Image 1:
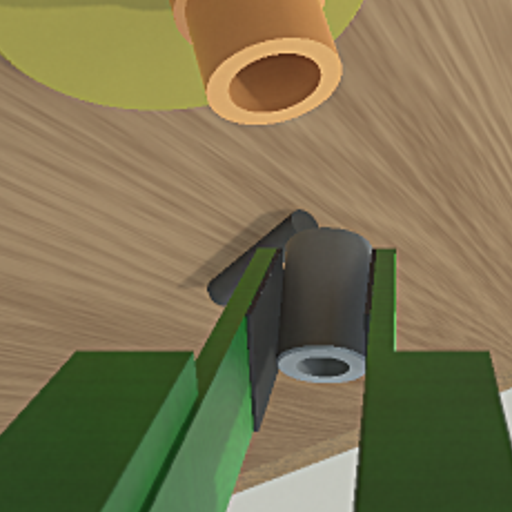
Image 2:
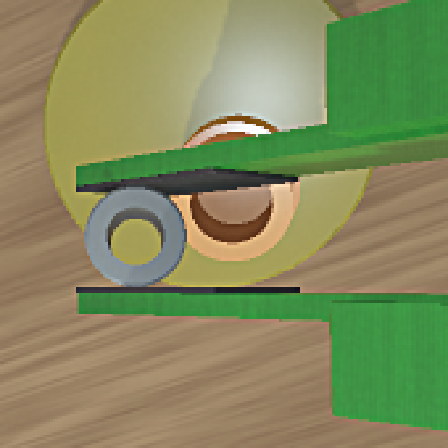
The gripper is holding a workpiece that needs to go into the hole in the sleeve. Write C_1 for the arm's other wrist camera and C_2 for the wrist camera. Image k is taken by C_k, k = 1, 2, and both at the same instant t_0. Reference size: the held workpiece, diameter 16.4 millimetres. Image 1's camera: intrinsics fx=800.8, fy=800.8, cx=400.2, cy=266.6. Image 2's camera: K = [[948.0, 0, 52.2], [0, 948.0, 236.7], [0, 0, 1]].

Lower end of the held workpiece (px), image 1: (329, 250)
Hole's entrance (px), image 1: (275, 84)
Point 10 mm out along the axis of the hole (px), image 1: (289, 130)
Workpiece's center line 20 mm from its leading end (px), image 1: (324, 348)
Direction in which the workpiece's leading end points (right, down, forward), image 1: [0.01, -0.87, 0.49]
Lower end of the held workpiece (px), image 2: (136, 243)
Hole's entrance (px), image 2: (231, 203)
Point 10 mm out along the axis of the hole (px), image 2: (229, 214)
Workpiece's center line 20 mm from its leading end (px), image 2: (135, 237)
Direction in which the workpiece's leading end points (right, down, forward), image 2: [0.09, 0.06, 0.99]
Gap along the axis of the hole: 27.4 mm
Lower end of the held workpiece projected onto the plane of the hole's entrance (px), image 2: (153, 210)
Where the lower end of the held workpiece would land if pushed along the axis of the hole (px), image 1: (292, 129)
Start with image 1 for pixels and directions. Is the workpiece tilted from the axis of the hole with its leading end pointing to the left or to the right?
Right
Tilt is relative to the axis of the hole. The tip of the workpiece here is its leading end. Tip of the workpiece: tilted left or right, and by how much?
Right by 17°
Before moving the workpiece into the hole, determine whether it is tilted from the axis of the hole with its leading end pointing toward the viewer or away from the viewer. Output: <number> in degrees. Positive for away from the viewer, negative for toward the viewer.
+9
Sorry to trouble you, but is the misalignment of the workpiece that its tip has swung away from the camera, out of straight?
Yes
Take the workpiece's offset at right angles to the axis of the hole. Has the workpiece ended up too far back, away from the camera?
Yes
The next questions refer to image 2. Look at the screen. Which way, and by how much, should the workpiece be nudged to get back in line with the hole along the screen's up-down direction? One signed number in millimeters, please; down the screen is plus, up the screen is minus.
-2.2 mm
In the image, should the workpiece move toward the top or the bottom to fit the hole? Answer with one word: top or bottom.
top
